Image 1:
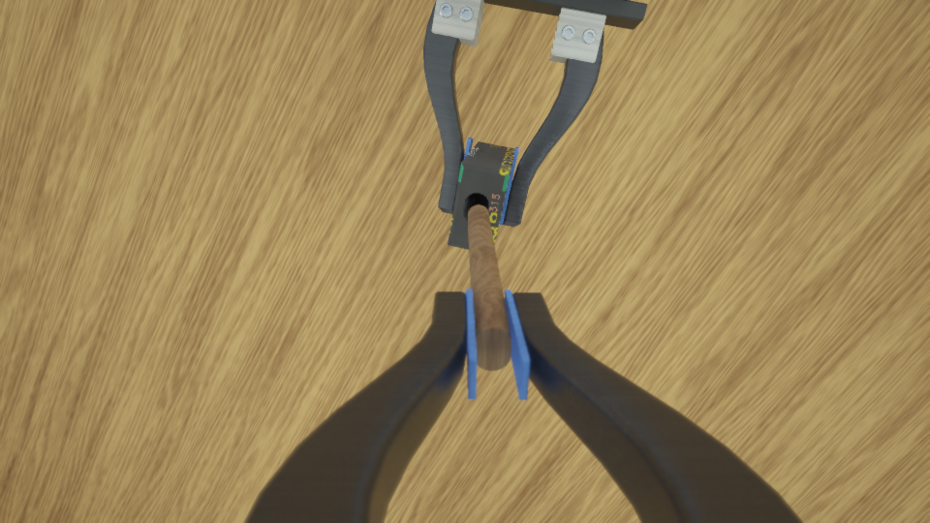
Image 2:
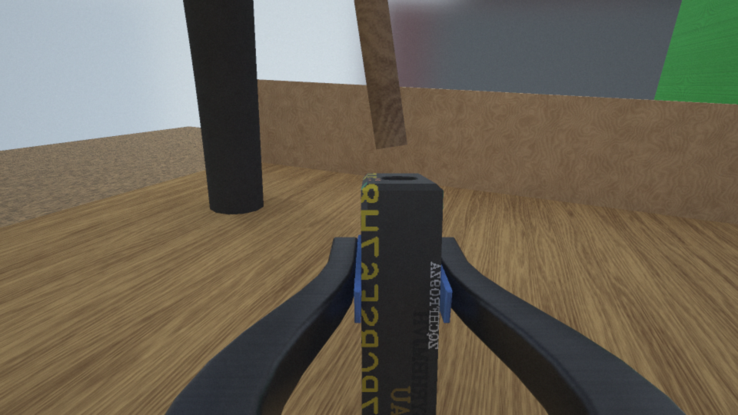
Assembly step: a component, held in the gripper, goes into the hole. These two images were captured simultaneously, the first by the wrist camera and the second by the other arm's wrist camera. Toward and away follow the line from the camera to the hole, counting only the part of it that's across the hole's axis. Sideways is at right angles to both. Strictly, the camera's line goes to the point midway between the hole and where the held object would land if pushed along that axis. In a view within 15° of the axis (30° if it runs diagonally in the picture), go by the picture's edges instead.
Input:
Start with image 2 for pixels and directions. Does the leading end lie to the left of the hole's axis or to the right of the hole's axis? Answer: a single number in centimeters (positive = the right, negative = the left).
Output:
-0.2

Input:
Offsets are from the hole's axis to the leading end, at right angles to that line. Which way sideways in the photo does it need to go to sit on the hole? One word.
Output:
right

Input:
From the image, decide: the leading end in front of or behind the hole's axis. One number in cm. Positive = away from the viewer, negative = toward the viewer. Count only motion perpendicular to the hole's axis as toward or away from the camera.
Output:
+0.1

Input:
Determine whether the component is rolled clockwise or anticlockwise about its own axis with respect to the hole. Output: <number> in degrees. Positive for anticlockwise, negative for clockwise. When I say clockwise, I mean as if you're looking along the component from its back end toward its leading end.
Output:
+9

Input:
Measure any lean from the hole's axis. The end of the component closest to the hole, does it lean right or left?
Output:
It leans right.

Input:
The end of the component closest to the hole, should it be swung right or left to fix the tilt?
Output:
It should be swung left.

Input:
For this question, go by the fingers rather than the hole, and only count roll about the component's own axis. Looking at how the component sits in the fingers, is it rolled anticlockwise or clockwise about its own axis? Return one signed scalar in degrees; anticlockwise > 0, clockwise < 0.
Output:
0

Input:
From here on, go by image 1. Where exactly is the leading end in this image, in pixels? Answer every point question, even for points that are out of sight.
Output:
(478, 218)

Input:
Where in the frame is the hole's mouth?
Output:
(476, 208)

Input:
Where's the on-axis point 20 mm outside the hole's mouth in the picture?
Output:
(469, 224)

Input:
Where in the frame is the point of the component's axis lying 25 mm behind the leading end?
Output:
(481, 243)

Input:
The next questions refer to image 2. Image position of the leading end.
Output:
(391, 147)

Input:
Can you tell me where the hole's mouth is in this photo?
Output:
(398, 178)

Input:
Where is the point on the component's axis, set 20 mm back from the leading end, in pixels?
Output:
(380, 69)

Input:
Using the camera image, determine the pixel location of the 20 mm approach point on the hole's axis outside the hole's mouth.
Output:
(399, 101)

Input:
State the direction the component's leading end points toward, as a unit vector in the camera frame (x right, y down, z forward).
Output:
[0.15, 0.98, 0.16]

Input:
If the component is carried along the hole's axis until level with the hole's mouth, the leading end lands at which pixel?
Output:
(391, 177)

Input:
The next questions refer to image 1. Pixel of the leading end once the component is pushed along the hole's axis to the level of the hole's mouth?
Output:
(480, 212)
